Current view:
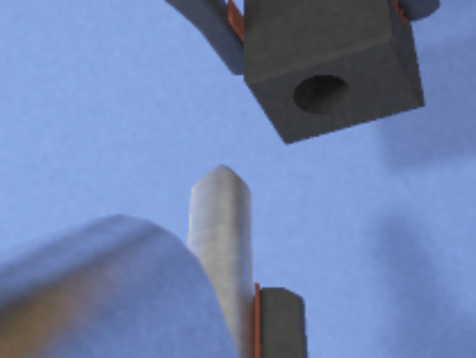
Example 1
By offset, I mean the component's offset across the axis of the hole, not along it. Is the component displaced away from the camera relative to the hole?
Yes
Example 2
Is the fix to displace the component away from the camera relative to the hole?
No
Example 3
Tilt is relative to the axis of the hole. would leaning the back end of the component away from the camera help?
yes
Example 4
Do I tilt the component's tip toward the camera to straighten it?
Yes.
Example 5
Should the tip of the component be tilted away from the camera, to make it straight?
No
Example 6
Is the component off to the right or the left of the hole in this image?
The left
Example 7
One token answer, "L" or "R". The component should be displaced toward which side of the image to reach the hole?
R
